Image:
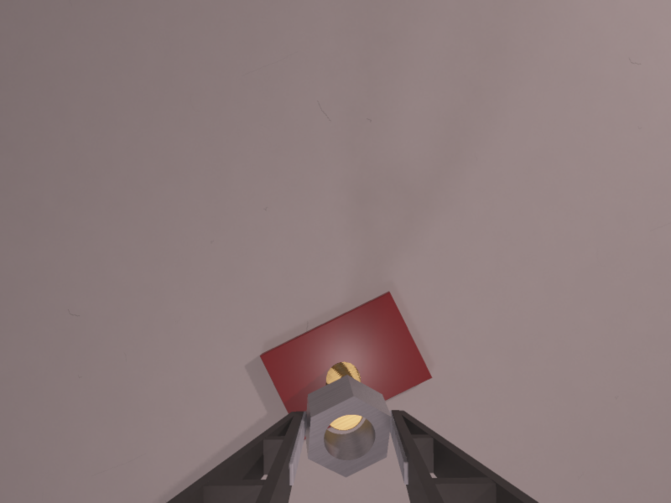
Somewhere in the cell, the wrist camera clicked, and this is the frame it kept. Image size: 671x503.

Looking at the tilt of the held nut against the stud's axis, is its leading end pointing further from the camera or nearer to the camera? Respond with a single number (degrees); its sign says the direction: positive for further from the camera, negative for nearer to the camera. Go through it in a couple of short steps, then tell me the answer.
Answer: If it were straight, the held nut would be seen about 19° from end-on
It's seen about 34° from end-on
Its tail end leans 34 - 19 = 15° further from the camera, so its leading end points nearer to the camera
So: -15

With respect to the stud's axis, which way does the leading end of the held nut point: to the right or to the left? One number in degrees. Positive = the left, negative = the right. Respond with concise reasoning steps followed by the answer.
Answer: Leading end at [343, 413]
10 mm back along its center line: [348, 430]
If it were straight, that would be at [343, 424]
The difference has a component of 4.5 px to the right
At about 3.1 px/mm, that's 4.5 / 3.1 = 1.5 mm
Its tail end leans asin(1.5 / 10) = 9° that way, so its leading end points to the left
So: 9

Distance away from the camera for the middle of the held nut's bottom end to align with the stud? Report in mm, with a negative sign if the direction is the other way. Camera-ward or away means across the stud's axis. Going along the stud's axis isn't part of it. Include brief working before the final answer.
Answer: Leading end at [343, 413], stud at [343, 410]
Gap along the axis ≈ 11.9 mm
Pushed straight on, it lands at [343, 401]
Its miss has a component of 8.7 px nearer to the camera
Scale that way ≈ 2.69 px/mm
Offset = 8.7 / 2.69 = 3.2 mm
So: 3.2
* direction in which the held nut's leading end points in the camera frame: [-0.13, -0.26, 0.96]
